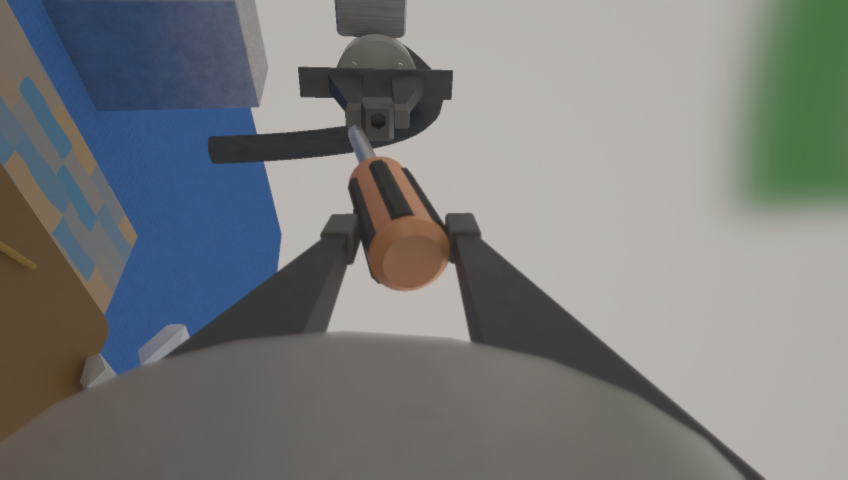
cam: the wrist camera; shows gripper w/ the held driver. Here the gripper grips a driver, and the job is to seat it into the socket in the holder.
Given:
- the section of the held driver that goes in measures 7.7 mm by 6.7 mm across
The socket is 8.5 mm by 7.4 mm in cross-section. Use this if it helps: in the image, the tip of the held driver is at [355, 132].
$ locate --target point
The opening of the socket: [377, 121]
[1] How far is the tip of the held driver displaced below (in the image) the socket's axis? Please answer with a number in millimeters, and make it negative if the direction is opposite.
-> 0.0
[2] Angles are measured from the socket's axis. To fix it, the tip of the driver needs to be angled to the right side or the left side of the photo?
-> It needs to be angled to the right side.
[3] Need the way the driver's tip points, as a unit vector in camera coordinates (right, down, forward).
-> [-0.24, -0.46, 0.85]
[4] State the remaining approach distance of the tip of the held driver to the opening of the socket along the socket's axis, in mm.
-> Hard to tell when looking along the axis: about 17 to 44 mm. A side view would help.
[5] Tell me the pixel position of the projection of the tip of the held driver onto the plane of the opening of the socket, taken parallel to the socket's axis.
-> [356, 121]
